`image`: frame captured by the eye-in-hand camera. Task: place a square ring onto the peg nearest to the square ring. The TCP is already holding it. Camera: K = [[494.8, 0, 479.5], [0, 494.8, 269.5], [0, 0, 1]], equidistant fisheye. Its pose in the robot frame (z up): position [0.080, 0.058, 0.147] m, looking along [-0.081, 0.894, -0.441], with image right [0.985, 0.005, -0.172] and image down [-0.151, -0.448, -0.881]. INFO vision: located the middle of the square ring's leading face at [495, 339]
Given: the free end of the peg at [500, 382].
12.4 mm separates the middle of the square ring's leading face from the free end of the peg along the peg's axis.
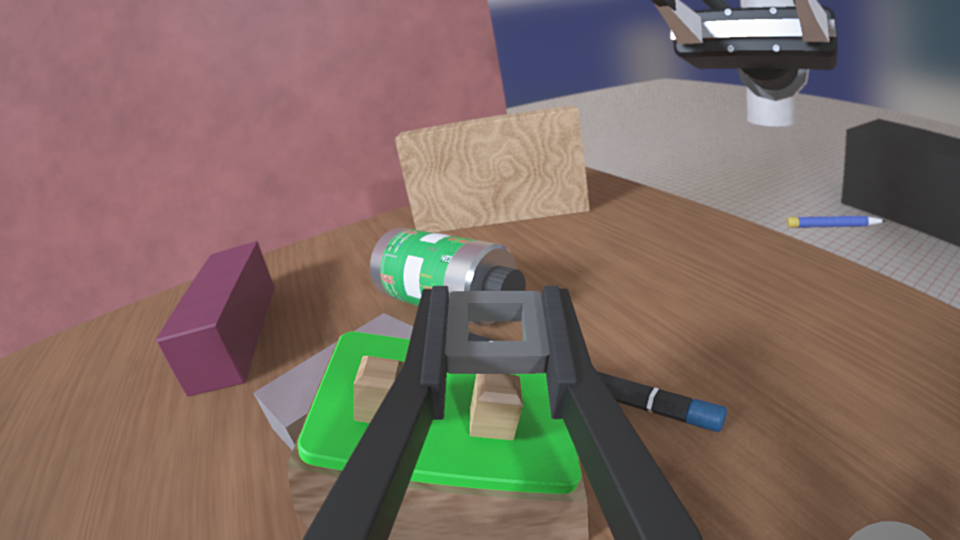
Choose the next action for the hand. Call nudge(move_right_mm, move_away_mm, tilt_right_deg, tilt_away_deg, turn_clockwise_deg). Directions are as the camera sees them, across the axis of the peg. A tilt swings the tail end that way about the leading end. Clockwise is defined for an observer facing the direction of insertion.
nudge(3.8, -3.1, 7, 11, 1)
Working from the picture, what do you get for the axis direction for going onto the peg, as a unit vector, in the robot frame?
[-0.31, 0.00, -0.95]
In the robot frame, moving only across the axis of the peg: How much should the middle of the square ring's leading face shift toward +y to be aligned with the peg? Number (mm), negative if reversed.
-3.7
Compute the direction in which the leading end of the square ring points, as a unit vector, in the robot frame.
[-0.17, 0.16, -0.97]
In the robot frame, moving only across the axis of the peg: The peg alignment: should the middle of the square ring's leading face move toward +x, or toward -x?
+x
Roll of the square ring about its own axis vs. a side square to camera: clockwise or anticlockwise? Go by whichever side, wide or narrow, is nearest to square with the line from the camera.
anticlockwise
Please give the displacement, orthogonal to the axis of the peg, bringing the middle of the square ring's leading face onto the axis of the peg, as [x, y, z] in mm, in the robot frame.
[3.2, -3.7, -1.0]
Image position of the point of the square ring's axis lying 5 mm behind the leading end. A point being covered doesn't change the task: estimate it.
[496, 326]
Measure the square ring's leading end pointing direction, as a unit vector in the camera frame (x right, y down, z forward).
[0.00, 0.81, 0.59]
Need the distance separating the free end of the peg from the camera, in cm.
14.5 cm
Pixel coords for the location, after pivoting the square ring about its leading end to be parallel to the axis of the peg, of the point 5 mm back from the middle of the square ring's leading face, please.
[498, 325]
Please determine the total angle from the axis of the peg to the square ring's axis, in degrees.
12
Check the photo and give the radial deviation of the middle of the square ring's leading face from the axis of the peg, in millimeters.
5.0
